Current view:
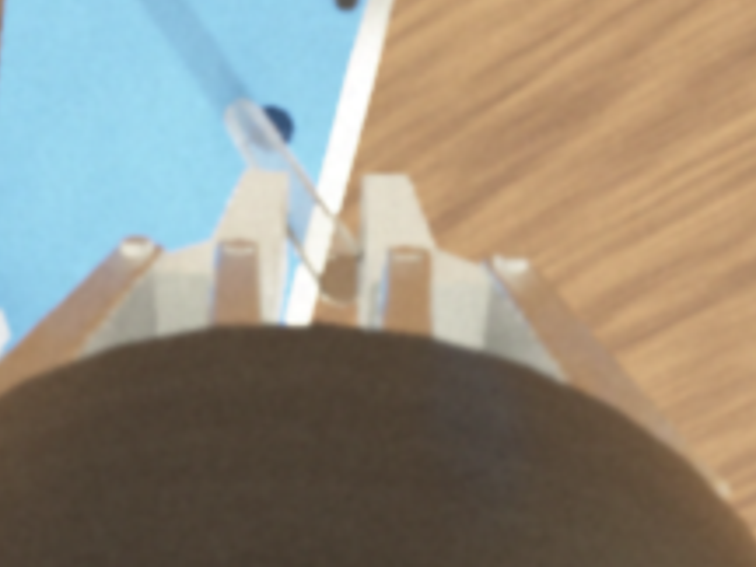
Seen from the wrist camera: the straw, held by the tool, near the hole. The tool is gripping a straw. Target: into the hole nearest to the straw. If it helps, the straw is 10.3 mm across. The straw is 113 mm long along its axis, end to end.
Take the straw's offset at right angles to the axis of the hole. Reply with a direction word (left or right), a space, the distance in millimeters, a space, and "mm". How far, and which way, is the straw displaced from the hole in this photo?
left 7.4 mm
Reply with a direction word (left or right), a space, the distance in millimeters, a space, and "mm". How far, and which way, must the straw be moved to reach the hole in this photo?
right 7.4 mm
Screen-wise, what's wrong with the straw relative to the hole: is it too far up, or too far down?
It's too far up on the screen.
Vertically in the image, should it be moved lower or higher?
Lower
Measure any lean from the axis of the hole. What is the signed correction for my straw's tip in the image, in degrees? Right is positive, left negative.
14°
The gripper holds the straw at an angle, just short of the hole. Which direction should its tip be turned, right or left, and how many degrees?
Right, 14 degrees
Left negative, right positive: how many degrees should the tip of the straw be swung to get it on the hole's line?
14°
